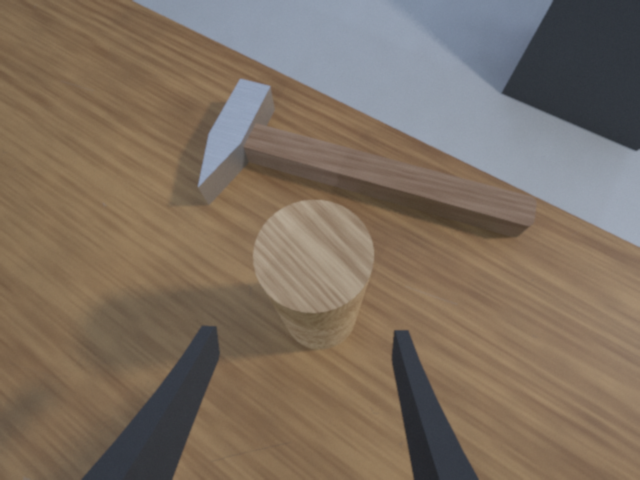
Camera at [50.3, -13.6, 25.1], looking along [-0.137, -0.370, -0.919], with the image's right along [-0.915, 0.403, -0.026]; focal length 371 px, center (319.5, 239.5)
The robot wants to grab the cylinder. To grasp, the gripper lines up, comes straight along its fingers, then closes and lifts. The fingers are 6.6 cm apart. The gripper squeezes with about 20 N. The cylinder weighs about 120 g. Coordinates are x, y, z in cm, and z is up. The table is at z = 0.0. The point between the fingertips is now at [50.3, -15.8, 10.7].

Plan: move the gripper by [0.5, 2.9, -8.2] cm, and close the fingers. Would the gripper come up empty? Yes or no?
Yes
